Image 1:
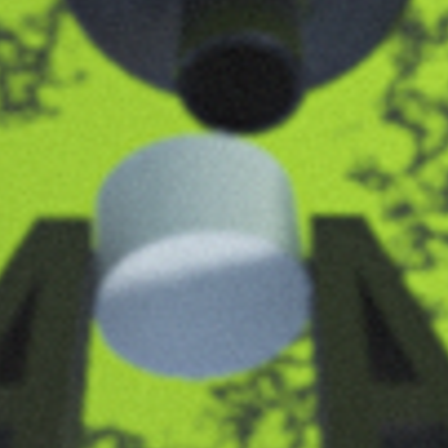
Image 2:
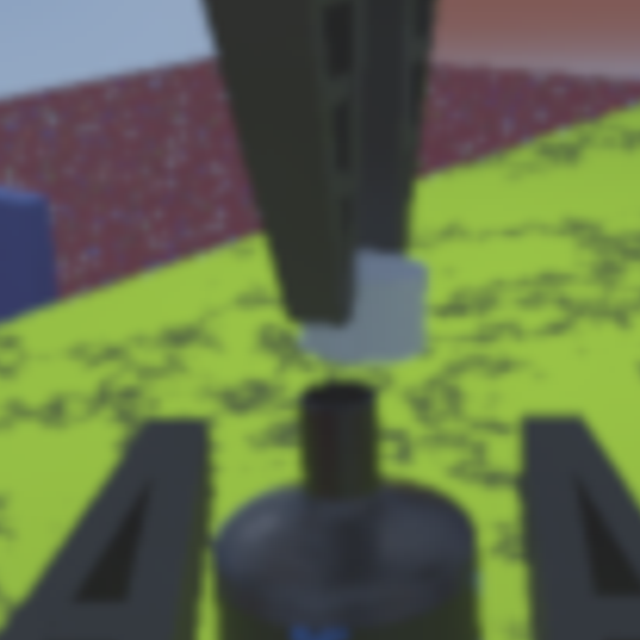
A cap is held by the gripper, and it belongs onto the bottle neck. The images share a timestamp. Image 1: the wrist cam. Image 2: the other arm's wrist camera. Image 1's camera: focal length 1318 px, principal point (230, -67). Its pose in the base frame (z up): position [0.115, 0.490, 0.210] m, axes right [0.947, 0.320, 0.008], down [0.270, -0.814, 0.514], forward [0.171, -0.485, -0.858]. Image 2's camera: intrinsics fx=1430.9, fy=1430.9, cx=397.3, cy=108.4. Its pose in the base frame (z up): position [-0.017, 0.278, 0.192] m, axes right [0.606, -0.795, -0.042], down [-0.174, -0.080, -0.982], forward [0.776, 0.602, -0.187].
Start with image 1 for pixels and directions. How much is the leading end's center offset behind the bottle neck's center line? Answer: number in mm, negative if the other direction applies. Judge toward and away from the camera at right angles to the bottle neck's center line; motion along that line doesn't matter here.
+6.3
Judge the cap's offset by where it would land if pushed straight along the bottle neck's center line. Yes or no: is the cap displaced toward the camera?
No
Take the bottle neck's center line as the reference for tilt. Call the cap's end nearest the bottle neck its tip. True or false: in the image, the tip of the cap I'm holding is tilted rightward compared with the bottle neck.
False
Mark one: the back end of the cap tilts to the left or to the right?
right
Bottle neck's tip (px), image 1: (241, 88)
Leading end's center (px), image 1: (194, 206)
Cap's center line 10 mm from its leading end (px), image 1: (202, 289)
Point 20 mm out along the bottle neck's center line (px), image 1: (245, 233)
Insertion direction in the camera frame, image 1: [-0.01, -0.51, 0.86]
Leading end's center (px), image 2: (362, 346)
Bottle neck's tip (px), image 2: (337, 393)
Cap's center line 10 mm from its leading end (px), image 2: (364, 281)
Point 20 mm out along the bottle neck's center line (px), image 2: (330, 269)
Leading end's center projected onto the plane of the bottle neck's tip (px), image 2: (365, 408)
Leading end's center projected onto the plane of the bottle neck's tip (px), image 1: (196, 138)
